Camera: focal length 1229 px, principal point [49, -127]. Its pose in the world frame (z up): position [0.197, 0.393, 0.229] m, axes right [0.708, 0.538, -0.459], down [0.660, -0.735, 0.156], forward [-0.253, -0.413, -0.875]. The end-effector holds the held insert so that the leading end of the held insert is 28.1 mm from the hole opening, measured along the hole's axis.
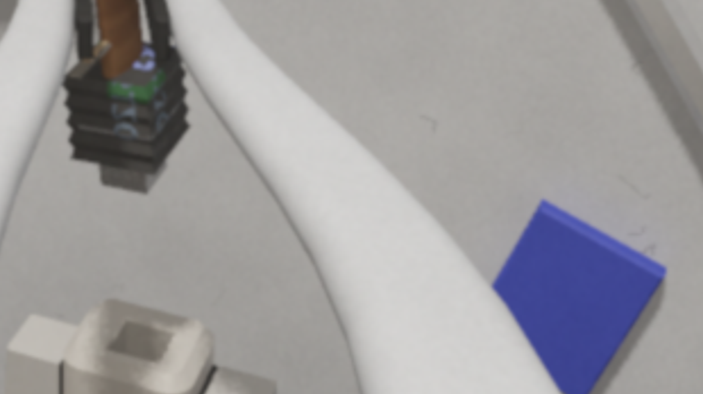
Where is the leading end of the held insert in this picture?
[134, 177]

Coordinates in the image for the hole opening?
[141, 339]

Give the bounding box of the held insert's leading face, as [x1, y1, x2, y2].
[100, 159, 167, 195]

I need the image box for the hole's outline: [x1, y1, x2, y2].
[107, 318, 175, 362]

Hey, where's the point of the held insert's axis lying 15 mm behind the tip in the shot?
[126, 86]

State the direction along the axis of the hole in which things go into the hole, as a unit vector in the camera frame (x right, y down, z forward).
[0.00, 0.96, 0.27]

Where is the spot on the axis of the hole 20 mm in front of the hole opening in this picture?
[144, 224]

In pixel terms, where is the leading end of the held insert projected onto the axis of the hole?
[145, 176]

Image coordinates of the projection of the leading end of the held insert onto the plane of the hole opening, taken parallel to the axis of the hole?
[131, 340]

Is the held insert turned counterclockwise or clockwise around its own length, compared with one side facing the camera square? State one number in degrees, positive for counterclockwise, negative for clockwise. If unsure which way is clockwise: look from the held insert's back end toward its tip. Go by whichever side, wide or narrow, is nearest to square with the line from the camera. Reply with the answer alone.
-27

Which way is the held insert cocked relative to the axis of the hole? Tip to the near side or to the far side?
far side

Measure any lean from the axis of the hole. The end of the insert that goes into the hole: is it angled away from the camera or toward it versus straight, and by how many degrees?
Away from the camera, 3°

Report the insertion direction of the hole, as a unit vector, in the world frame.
[0.57, -0.82, -0.09]

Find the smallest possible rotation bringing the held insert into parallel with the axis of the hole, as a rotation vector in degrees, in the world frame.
[-5, -3, -4]

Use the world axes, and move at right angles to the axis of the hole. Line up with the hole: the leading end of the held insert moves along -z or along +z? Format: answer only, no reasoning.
-z

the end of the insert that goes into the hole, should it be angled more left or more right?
left

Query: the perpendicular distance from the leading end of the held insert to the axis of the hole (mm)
1.7
